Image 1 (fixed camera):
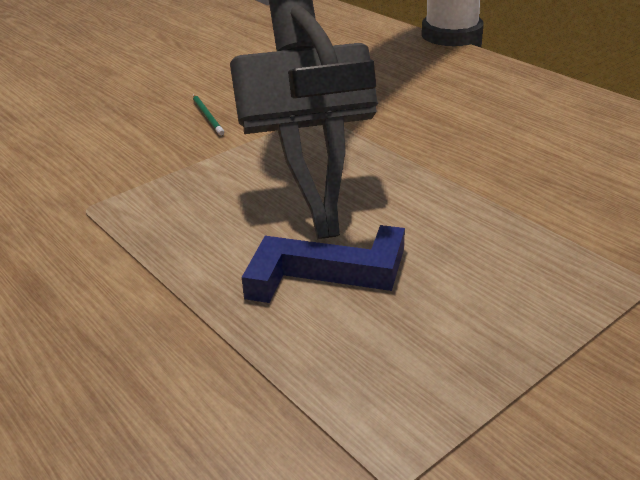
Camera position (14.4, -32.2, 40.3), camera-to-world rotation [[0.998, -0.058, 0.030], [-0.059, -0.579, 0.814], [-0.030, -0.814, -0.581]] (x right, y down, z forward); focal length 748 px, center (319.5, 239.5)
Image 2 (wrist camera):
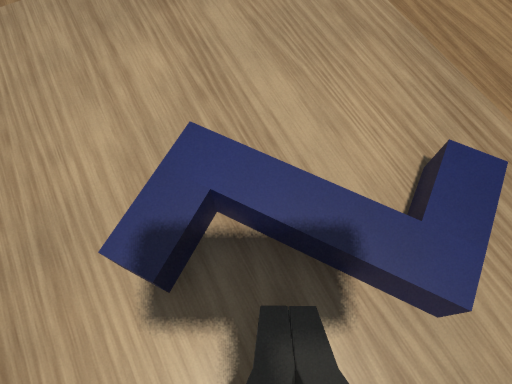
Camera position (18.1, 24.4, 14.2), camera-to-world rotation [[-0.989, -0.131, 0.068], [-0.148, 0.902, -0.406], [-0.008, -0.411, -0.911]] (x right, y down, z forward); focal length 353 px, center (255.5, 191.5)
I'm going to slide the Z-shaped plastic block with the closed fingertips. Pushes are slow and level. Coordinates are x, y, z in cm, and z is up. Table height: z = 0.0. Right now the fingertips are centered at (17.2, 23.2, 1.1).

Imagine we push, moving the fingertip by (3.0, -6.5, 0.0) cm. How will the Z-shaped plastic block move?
It slides, and turns clockwise by about 20° (seen from above).

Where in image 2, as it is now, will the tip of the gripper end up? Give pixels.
(235, 151)

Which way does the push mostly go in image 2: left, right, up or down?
up

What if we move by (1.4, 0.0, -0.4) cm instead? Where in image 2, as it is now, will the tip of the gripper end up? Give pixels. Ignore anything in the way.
(248, 315)
